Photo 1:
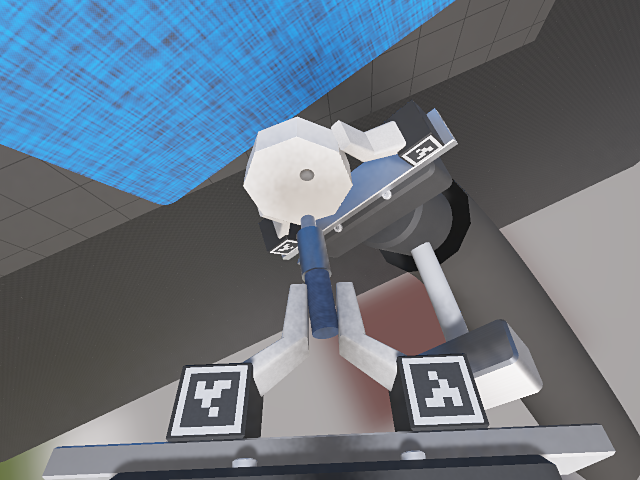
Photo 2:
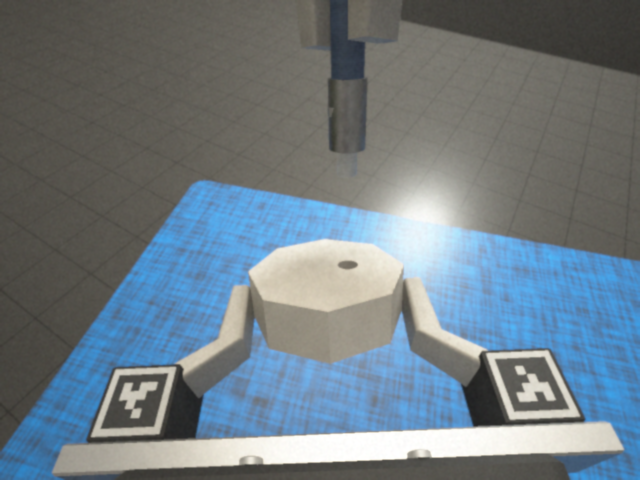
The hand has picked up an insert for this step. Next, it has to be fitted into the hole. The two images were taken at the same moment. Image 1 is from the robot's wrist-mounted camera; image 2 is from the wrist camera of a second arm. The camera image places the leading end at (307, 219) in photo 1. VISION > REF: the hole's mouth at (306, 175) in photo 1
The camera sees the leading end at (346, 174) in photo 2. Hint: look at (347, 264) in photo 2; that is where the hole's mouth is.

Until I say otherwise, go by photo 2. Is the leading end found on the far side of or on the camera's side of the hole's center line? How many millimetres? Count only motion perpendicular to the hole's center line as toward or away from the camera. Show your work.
Photo 2: leading end at (346, 174), hole at (347, 264)
Photo 1: leading end at (307, 219), hole at (306, 175)
Let g be the gap along the axis, d the offset away from photo 2's camera, and s the offset to the right in photo 2
s ≈ 0.3 mm
In photo 2 it looks 25.2 mm out along the axis: 0.9 g + 0.43 d = 25.2
In photo 1 it looks 16.2 mm out along the axis: 0.59 g - 0.61 d - 0.53 s = 16.2
Solving: g = 27.9 mm, d = 0.2 mm
So: Far side, 0.2 mm
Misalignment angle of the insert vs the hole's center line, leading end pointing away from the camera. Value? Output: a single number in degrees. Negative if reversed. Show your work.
Leading end at (346, 174)
30 mm back along its center line: (347, 53)
If it were straight, that would be at (344, 54)
The difference has a component of 1.9 px towards the camera
At about 0.46 px/mm, that's 1.9 / 0.46 = 4.1 mm
Its rear end leans asin(4.1 / 30) = 8° that way, so its leading end points away from the camera
So: 8
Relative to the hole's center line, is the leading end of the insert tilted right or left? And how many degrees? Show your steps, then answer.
Leading end at (346, 174)
30 mm back along its center line: (347, 53)
If it were straight, that would be at (344, 54)
The difference has a component of 3.5 px right
At about 4.12 px/mm, that's 3.5 / 4.12 = 0.8 mm
Its rear end leans asin(0.8 / 30) = 2° that way, so its leading end points left
So: Left, 2 degrees
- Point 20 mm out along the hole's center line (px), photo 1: (307, 206)
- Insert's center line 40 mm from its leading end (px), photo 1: (323, 318)
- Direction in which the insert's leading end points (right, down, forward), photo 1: [-0.14, -0.78, 0.61]
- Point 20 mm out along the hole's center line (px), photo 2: (346, 201)
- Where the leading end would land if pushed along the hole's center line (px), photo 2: (348, 264)
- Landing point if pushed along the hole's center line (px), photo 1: (307, 174)
